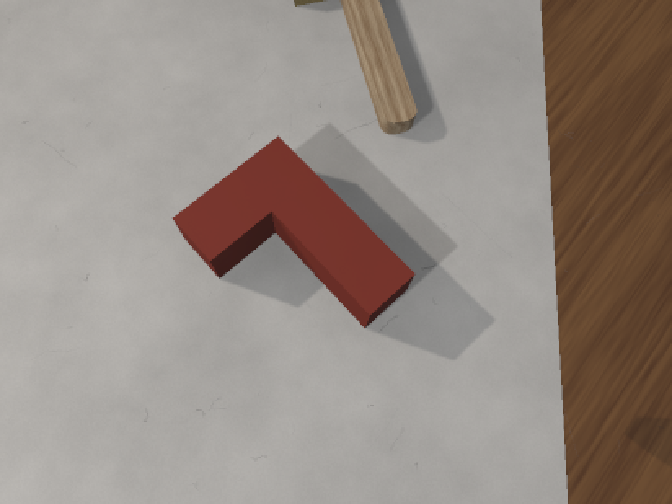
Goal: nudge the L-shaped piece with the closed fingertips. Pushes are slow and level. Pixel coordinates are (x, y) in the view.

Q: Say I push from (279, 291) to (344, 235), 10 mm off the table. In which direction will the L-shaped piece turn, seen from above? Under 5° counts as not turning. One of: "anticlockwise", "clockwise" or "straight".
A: anticlockwise
